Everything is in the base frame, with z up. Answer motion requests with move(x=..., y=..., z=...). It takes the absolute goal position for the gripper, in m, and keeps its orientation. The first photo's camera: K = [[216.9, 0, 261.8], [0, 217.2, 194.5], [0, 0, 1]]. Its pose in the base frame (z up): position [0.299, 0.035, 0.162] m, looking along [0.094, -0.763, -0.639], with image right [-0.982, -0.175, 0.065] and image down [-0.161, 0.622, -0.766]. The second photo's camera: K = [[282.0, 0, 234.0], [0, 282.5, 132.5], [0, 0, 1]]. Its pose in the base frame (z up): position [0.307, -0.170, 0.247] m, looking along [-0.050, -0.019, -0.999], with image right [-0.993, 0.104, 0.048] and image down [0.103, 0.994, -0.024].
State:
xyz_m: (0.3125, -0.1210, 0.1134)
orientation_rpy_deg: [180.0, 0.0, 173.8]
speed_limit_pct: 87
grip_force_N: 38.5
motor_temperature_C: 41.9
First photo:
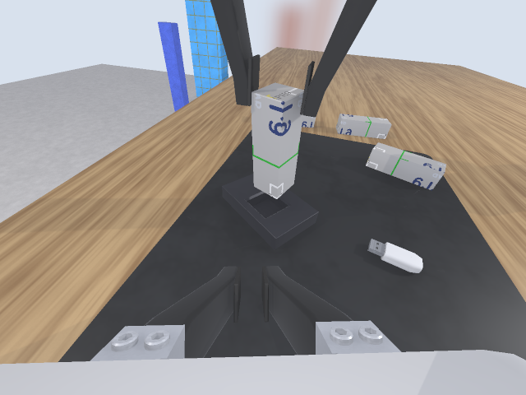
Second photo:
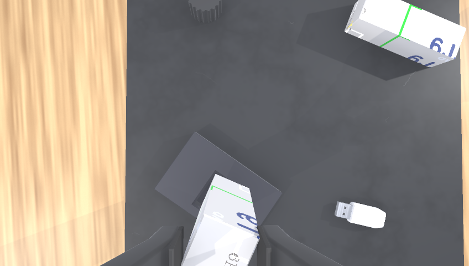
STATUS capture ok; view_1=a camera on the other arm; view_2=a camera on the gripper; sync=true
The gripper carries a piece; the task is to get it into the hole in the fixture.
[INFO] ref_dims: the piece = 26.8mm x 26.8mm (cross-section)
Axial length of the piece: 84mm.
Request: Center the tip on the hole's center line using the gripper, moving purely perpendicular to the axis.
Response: move(x=0.3164, y=-0.1168, z=0.1134)
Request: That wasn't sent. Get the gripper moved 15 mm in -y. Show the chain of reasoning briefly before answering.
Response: Now at (0.3125, -0.1210, 0.1134)
Move by (0.0000, -0.0150, 0.0000)
x: 0.3125 + 0.0000 = 0.3125
y: -0.1210 - 0.0150 = -0.1360
z: 0.1134 + 0.0000 = 0.1134
Answer: move(x=0.3125, y=-0.1360, z=0.1134)
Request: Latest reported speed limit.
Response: 87%
